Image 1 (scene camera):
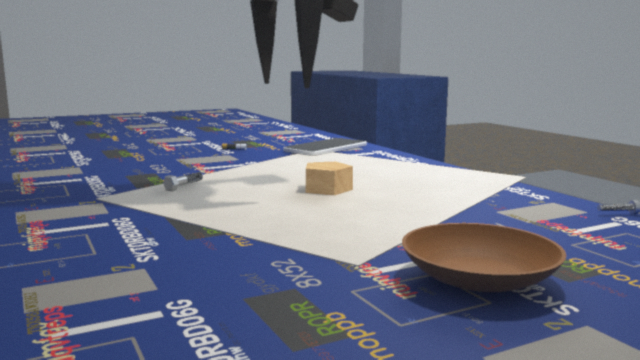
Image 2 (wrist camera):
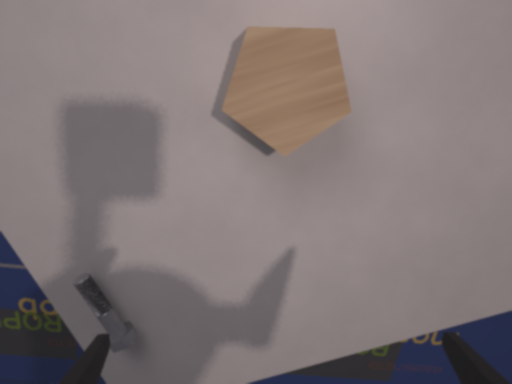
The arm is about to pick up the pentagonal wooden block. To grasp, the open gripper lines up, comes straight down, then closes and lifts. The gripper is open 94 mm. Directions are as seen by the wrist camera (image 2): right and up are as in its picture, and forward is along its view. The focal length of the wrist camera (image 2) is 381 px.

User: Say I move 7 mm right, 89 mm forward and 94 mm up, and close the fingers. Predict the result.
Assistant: It's held firmly, and lifts cleanly.
